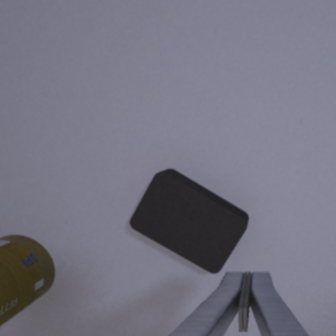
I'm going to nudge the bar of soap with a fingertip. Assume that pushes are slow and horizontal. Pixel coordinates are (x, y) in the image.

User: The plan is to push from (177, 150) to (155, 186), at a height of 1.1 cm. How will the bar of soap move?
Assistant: It slides, and turns counterclockwise by about 20° (seen from above).
